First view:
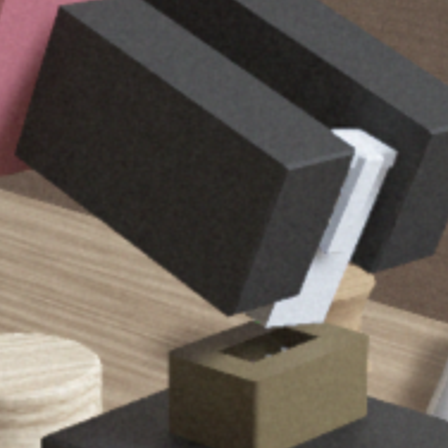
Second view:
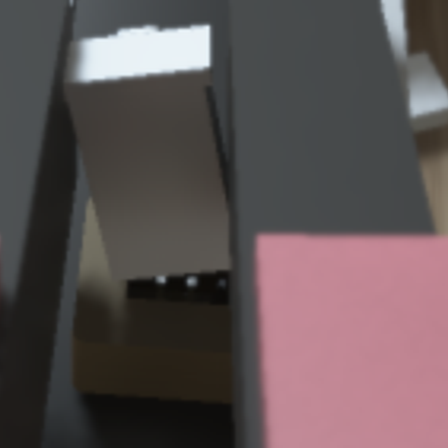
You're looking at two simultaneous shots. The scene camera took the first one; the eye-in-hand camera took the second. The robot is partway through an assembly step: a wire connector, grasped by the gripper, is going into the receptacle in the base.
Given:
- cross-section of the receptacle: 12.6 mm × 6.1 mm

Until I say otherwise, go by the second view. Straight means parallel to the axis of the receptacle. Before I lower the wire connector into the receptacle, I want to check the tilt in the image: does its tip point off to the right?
Yes
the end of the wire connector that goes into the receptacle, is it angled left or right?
right
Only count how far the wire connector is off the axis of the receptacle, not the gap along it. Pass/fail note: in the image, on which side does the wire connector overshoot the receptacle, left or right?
Left
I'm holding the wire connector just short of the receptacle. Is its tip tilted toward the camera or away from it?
Toward the camera.
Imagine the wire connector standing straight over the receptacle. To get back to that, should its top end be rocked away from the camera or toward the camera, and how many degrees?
Toward the camera, 15 degrees.
